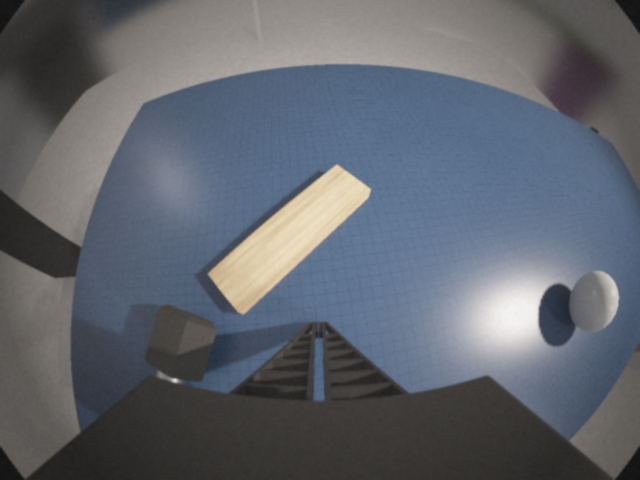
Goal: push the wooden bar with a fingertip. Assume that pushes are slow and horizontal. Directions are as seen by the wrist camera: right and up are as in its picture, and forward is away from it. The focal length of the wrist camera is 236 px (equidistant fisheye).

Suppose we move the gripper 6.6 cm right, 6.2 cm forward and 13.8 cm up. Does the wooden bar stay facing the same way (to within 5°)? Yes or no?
Yes
